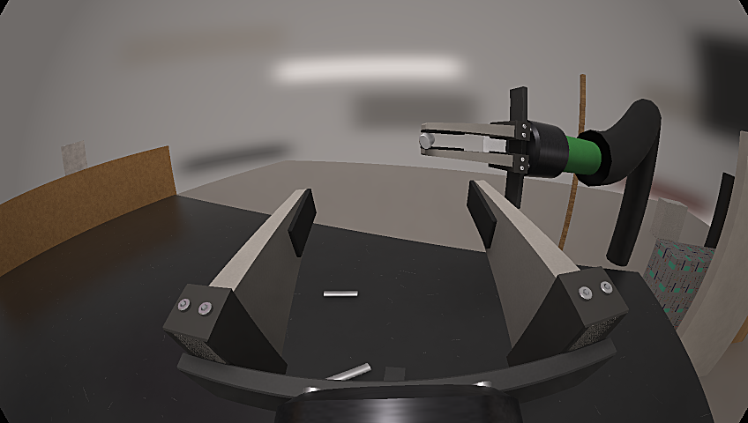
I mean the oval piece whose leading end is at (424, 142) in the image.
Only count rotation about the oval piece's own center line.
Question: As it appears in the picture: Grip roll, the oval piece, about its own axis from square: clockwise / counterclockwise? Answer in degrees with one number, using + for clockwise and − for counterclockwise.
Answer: -26.4
